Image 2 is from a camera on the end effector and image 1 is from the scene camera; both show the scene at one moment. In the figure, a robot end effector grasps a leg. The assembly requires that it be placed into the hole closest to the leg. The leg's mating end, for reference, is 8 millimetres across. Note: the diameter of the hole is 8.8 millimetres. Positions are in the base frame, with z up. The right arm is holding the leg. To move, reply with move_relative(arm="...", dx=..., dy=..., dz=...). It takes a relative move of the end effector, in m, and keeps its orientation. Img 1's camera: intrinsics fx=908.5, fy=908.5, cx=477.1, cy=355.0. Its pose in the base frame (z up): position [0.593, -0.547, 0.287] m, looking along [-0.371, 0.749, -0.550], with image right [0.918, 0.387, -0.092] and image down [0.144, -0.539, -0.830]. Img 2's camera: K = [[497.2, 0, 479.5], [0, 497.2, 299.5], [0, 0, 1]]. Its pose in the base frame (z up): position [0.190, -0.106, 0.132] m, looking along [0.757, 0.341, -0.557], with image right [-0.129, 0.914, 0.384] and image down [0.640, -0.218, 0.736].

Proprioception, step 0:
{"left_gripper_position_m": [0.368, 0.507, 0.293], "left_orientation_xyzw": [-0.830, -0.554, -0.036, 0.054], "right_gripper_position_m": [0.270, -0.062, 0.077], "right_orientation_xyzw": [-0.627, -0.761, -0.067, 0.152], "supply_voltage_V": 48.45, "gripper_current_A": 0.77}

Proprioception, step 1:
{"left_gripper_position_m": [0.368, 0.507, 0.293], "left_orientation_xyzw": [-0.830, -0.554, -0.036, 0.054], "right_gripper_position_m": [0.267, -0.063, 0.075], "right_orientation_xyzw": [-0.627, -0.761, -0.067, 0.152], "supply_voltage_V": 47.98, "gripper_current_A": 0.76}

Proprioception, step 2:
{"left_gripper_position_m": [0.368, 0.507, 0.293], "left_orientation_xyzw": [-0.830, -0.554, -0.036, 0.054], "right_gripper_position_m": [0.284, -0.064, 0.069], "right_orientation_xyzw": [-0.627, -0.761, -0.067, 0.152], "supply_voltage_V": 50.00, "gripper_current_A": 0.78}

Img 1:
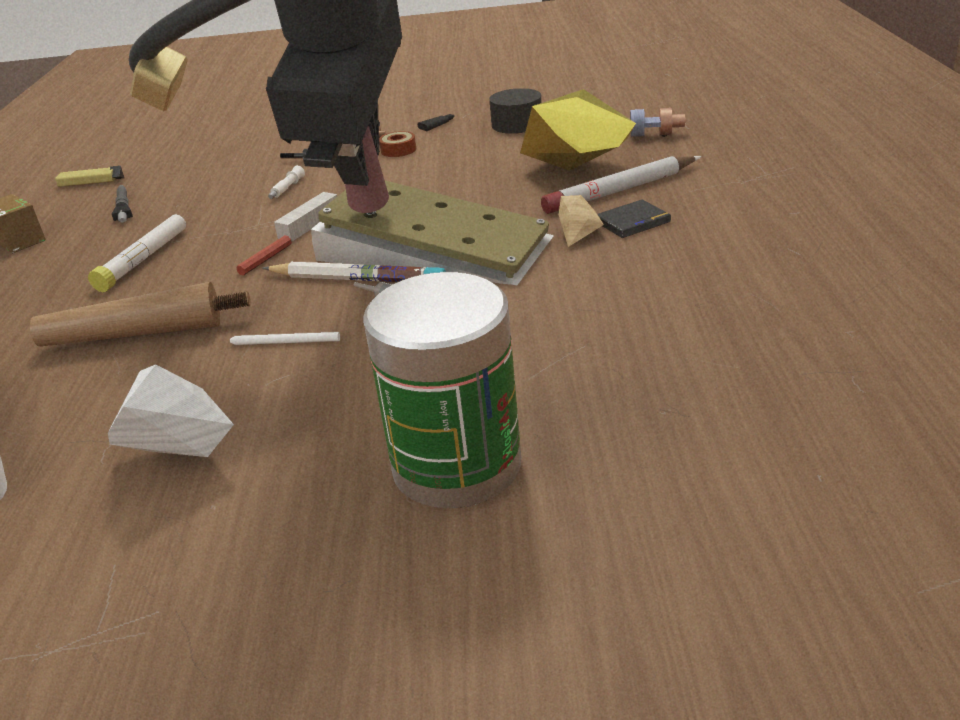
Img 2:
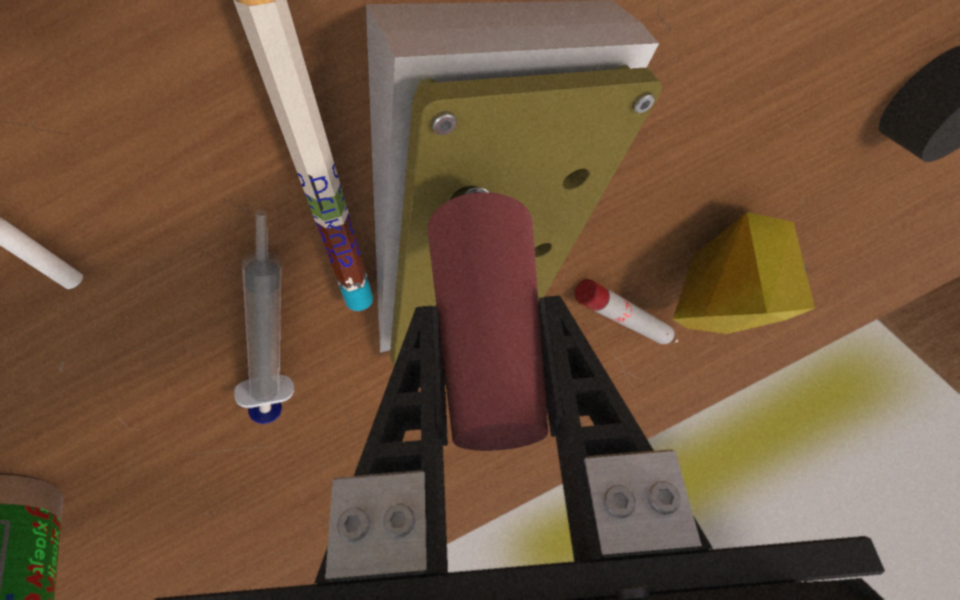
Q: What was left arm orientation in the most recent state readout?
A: [-0.830, -0.554, -0.036, 0.054]
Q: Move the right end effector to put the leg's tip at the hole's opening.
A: move_relative(arm="right", dx=0.001, dy=-0.003, dz=-0.001)
